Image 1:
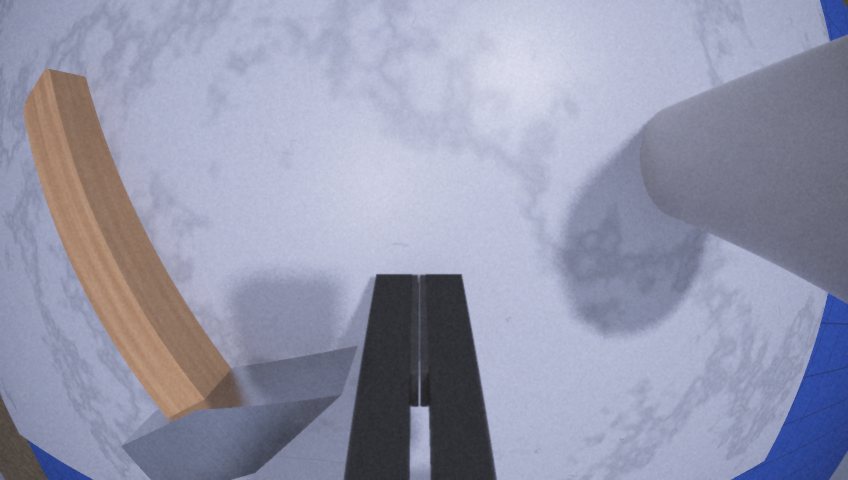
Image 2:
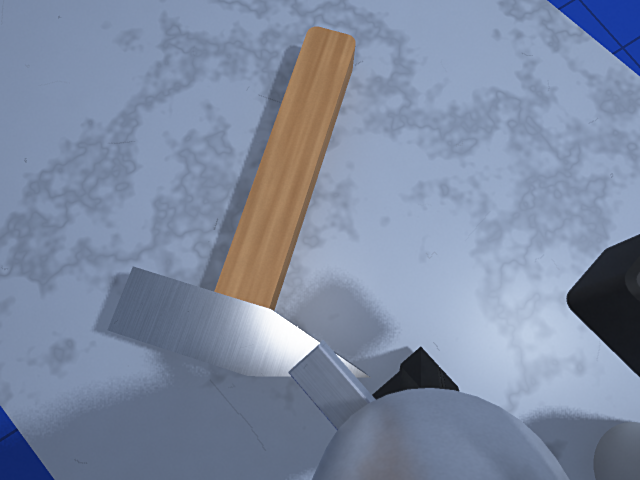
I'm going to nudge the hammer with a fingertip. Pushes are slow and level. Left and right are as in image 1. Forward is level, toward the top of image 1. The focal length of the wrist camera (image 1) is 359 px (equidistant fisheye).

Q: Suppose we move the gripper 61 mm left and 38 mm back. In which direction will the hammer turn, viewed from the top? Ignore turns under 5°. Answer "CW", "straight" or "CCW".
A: CW

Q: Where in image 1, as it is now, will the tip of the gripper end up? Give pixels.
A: [262, 381]

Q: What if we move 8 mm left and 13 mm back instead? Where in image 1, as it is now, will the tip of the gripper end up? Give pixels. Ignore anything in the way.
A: [396, 328]

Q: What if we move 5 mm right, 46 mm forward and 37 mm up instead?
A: [441, 130]

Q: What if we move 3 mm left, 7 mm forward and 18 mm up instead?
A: [406, 287]
